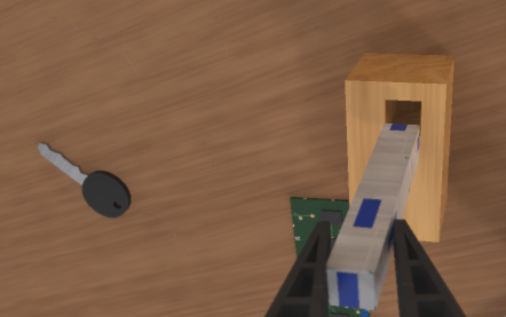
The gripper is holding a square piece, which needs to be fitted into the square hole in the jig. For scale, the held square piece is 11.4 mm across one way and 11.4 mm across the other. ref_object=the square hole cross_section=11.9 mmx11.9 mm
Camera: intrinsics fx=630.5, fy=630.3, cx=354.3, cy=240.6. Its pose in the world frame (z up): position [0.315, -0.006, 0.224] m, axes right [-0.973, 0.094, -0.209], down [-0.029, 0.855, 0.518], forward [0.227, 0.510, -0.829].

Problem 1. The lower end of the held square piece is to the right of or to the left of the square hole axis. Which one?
right
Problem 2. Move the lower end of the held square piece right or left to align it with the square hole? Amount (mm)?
left, 2.3 mm
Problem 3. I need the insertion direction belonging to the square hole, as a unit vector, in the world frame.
[0.00, 0.00, -1.00]
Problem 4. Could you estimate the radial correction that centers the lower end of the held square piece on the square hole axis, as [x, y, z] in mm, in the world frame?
[1.1, -3.2, 0.0]
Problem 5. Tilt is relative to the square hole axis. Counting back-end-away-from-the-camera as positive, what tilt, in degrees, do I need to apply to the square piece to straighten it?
-4 degrees
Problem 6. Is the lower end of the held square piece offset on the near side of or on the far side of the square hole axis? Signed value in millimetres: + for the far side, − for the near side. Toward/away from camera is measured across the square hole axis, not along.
2.5
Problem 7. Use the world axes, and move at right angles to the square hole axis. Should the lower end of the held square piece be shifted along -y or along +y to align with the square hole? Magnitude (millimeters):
-y, 3.2 mm
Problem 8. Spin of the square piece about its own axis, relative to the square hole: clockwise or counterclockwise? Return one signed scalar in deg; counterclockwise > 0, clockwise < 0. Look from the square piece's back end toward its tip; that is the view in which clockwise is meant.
0
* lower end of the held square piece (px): (401, 139)
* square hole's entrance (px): (402, 118)
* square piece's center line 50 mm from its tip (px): (372, 227)
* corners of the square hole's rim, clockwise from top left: (385, 100), (421, 101), (420, 135), (385, 133)
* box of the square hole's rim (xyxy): [385, 100, 421, 135]
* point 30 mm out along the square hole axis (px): (388, 154)
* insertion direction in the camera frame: [0.21, -0.52, 0.83]
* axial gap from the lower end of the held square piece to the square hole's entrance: 11.2 mm
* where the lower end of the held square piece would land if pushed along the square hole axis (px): (406, 127)
